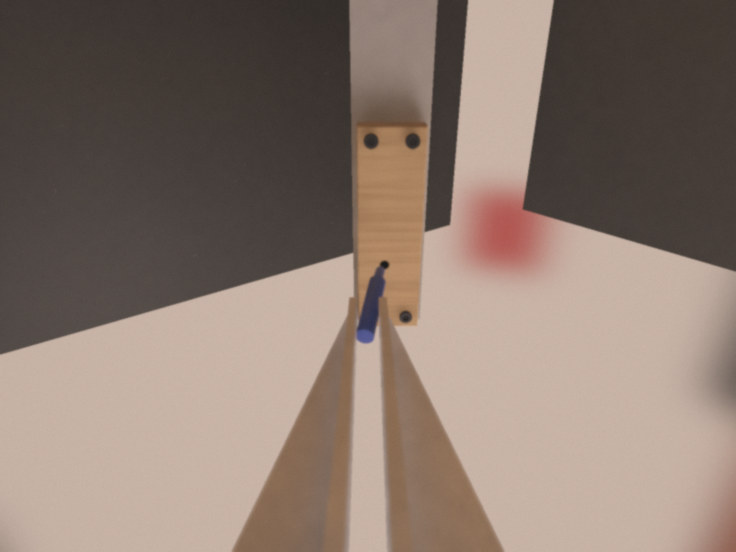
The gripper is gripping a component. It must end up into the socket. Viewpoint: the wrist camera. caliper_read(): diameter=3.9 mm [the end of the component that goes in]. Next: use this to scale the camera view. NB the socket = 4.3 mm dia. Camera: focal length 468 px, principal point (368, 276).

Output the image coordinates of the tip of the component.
(380, 269)

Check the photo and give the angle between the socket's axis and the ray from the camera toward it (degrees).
24.5

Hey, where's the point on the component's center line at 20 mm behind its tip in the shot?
(372, 301)

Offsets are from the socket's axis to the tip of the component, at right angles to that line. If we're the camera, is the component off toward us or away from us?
toward us

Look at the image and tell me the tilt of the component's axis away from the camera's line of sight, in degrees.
37.0

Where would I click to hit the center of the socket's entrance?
(384, 264)

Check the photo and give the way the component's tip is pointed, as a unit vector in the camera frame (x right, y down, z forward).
[0.16, -0.60, 0.79]

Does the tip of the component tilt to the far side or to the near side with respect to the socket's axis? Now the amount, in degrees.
10.7 degrees to the near side

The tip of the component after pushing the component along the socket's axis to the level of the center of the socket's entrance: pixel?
(379, 258)

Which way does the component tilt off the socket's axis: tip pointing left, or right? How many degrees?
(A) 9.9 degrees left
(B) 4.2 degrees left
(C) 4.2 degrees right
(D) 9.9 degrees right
D

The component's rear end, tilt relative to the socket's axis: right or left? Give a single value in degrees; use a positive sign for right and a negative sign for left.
-9.9

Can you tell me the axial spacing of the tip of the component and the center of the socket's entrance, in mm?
11

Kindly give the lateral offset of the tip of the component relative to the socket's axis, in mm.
4
